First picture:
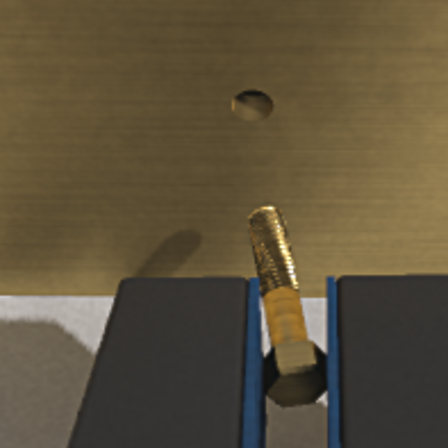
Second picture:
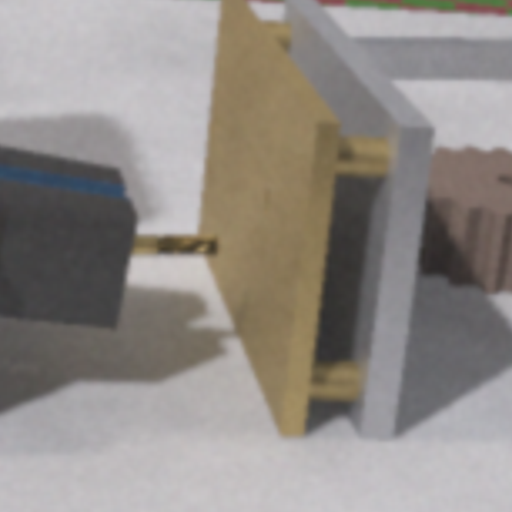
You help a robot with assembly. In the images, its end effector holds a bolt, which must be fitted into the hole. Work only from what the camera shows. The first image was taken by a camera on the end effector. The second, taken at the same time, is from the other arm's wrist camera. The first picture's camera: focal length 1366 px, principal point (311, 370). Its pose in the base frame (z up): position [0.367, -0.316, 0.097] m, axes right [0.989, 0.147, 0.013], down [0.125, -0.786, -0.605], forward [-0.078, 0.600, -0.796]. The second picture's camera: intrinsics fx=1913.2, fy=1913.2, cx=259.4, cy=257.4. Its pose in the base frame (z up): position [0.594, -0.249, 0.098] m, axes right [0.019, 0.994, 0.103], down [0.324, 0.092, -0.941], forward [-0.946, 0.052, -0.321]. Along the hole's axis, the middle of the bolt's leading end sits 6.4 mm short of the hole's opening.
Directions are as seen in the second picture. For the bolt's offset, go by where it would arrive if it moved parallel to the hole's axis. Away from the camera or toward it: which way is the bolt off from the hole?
away
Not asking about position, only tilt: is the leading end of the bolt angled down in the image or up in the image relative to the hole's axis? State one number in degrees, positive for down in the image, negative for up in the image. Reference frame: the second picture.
-2.4
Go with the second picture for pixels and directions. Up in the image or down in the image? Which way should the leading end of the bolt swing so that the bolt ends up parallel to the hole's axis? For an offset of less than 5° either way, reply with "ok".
ok
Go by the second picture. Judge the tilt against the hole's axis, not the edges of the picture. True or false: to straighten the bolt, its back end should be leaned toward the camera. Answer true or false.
false
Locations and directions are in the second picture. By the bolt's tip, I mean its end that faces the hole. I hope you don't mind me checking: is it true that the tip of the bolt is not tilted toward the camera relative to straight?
Yes
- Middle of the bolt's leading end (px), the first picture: (265, 219)
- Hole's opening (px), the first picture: (252, 105)
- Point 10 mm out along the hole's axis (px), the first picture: (249, 196)
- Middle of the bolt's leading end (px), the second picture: (216, 245)
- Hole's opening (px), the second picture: (267, 201)
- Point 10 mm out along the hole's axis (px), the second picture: (192, 197)
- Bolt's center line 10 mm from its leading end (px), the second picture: (143, 245)
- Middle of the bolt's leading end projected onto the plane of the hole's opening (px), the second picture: (263, 247)
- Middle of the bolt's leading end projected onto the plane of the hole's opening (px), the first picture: (267, 162)
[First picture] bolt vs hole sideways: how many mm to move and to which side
1.3 mm, left
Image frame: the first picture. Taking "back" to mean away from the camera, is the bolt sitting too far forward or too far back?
too far back
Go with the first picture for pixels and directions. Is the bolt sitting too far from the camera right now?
Yes
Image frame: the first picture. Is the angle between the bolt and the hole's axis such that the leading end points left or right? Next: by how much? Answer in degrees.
Left, 8.9°
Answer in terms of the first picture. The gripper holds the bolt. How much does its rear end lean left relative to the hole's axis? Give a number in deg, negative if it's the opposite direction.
-8.9
